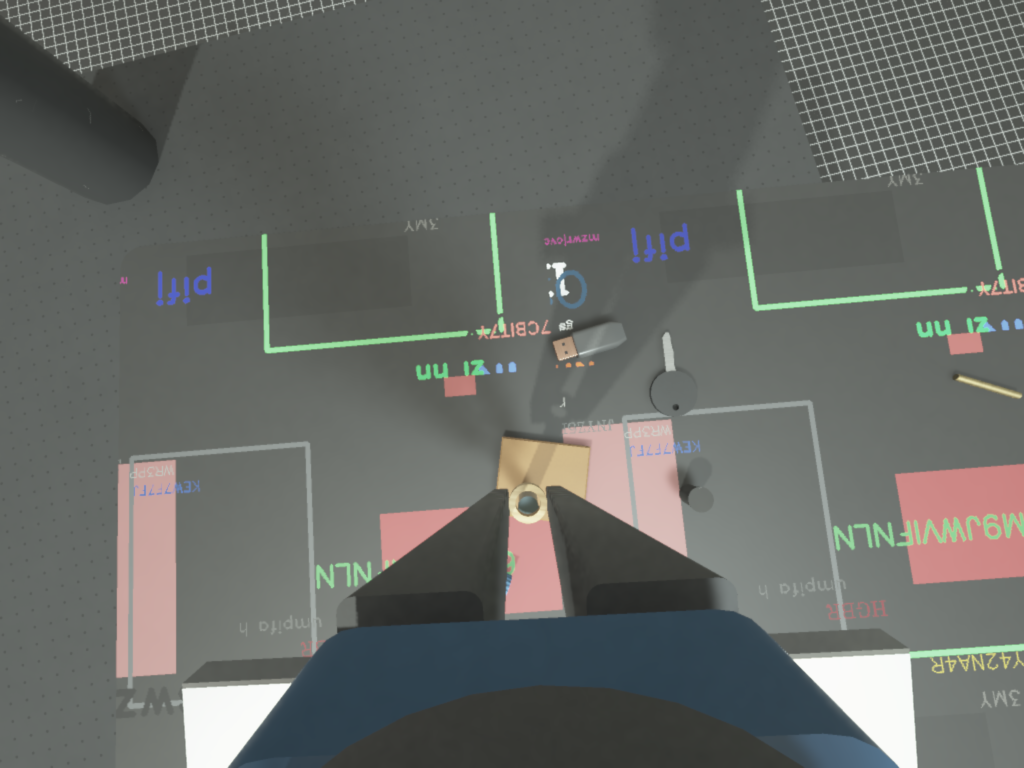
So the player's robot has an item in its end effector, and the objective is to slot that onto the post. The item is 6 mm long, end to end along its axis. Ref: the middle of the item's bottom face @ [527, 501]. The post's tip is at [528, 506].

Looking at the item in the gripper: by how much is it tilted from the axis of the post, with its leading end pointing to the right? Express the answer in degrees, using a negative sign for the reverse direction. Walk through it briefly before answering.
Leading end at [527, 501]
10 mm back along its center line: [528, 505]
If it were straight, that would be at [528, 505]
The difference has a component of 0.0 px to the left
At about 2.17 px/mm, that's 0.0 / 2.17 = 0.0 mm
Its tail end leans asin(0.0 / 10) = 0° that way
=> 0
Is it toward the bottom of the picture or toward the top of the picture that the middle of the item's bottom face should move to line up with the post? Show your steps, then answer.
Leading end at [527, 501], post at [528, 506]
Gap along the axis ≈ 2.7 mm
Pushed straight on, it lands at [527, 499]
Its miss has a component of 7.0 px toward the top of the picture
Scale that way ≈ 2.08 px/mm
Offset = 7.0 / 2.08 = 3.4 mm
=> down
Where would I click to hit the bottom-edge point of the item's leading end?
[527, 520]
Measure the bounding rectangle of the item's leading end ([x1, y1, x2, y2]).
[509, 482, 546, 520]
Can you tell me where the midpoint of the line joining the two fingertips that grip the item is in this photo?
[527, 499]
